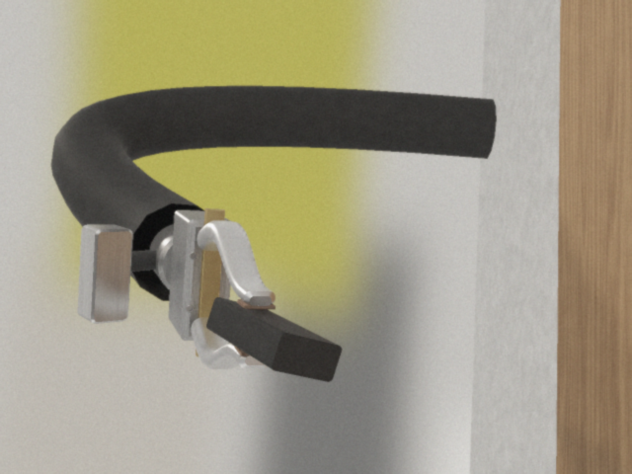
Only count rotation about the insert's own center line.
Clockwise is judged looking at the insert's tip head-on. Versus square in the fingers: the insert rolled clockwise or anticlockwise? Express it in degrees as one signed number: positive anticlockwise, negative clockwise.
-15
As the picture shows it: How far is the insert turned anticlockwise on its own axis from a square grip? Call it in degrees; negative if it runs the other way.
-15
